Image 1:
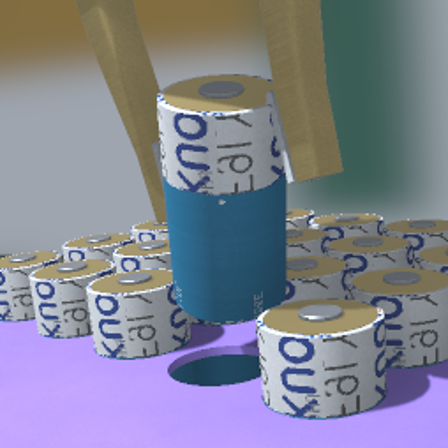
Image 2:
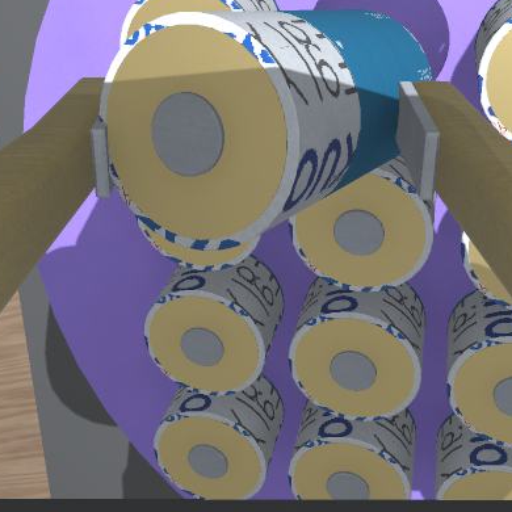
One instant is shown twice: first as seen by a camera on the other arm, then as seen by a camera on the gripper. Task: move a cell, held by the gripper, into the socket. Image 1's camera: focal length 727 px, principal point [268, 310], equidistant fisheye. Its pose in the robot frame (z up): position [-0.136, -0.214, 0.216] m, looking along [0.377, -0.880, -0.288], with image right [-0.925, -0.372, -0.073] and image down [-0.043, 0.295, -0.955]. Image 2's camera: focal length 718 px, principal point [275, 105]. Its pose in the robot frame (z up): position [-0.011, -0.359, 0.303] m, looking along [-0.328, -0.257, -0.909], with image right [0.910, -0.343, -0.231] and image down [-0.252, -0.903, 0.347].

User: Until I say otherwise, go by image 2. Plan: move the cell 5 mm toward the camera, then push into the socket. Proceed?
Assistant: Not yet. Swing the cell's back end 17.9 degrees right and 6.6 degrees away from the camera, pivoting on its leading end. Then make that move, and guide it straight in.
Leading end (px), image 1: [230, 291]
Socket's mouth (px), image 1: [222, 364]
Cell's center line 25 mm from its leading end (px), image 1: [226, 216]
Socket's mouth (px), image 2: [376, 40]
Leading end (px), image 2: [356, 88]
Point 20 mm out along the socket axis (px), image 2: [366, 65]
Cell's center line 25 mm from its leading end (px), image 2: [305, 102]
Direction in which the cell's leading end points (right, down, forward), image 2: [0.47, -0.12, 0.87]
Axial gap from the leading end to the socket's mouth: 22 mm
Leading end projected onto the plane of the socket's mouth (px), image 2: [368, 58]
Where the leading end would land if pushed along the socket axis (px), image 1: [236, 361]
